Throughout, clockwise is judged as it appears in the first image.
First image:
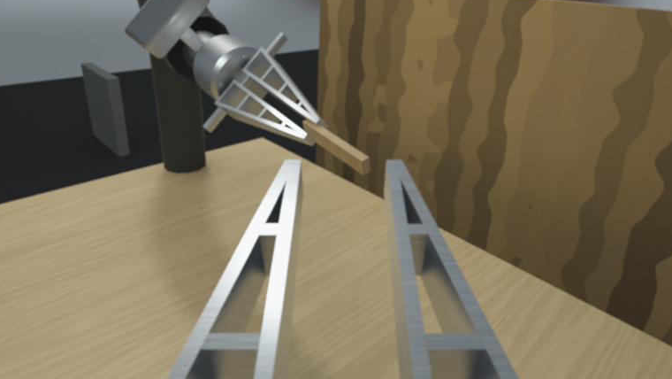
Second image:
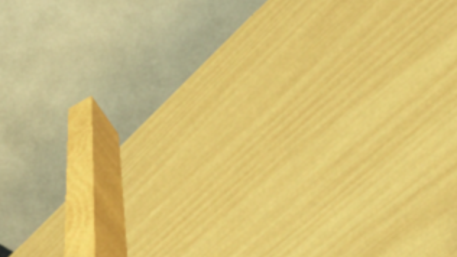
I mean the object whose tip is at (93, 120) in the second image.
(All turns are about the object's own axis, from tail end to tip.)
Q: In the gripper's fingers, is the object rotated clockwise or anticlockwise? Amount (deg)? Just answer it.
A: clockwise, 32 degrees
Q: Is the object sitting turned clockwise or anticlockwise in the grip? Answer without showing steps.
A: clockwise
